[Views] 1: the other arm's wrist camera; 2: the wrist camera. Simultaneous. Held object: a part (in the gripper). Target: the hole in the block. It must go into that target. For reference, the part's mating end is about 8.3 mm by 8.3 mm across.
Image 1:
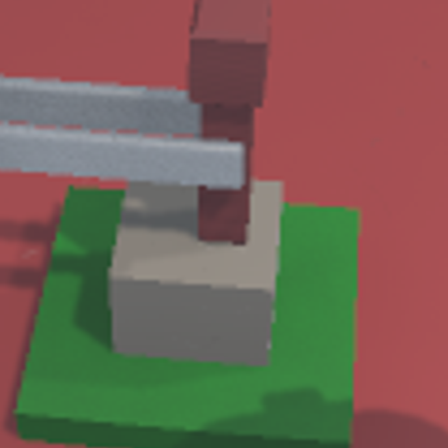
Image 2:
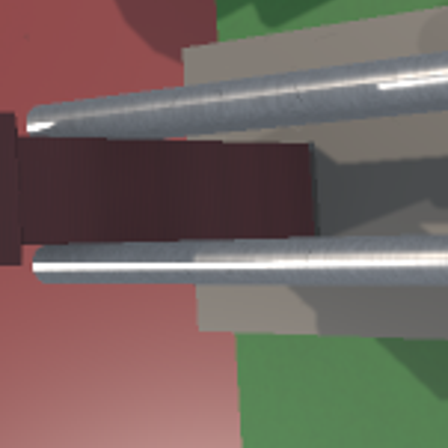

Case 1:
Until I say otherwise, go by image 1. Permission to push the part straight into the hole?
Yes. It's lined up and straight, so slide it straight in.
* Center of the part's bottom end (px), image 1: (224, 225)
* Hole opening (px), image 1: (224, 225)
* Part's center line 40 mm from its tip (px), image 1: (229, 47)
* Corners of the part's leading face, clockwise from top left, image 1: (203, 206), (250, 210), (246, 244), (198, 240)
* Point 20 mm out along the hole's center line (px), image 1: (226, 141)
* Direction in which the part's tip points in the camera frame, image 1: [-0.04, 0.75, 0.66]
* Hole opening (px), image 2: (276, 194)
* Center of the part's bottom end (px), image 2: (274, 194)
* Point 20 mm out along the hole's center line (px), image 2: (99, 193)
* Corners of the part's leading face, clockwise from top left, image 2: (233, 150), (311, 143), (317, 241), (238, 243)
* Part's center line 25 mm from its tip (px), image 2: (49, 192)
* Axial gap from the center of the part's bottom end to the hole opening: 0.02 cm
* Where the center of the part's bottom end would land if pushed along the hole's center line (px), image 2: (275, 194)
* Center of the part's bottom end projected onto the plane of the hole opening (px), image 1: (224, 225)
